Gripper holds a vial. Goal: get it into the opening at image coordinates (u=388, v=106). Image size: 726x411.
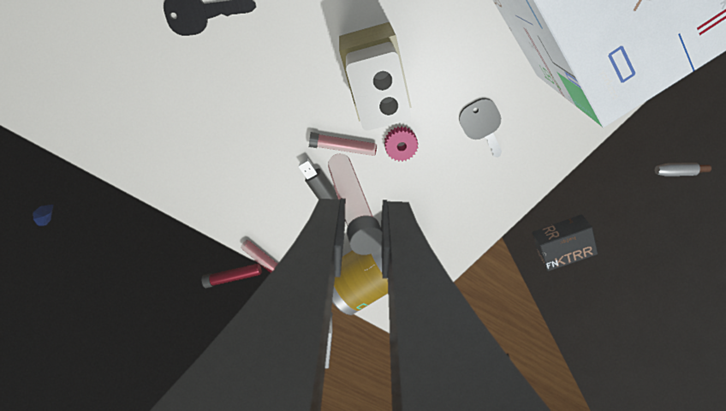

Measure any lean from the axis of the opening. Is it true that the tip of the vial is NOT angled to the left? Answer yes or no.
no

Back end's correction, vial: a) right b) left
b

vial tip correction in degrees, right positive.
10

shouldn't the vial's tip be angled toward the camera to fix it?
no

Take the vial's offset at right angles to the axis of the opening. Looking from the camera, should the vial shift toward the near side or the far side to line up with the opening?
Far side

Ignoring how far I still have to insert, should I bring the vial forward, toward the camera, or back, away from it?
I should bring it back.

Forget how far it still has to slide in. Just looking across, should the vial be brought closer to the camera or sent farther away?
farther away

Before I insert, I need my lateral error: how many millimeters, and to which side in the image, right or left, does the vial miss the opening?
25.8 mm, left

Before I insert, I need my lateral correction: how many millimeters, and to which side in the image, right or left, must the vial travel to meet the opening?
25.8 mm, right
